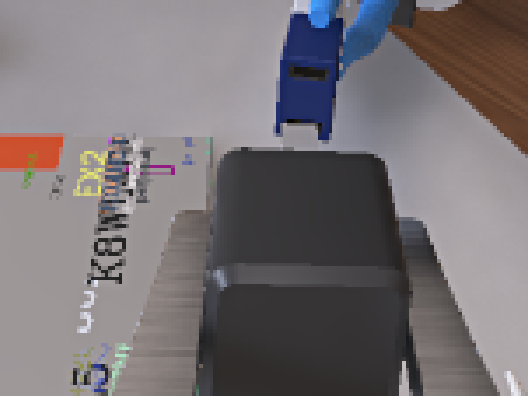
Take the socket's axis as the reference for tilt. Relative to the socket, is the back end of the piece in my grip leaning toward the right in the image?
Yes
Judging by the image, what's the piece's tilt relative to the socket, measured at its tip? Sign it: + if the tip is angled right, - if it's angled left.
-7°
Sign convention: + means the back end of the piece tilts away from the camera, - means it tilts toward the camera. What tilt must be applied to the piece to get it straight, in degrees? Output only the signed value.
+7
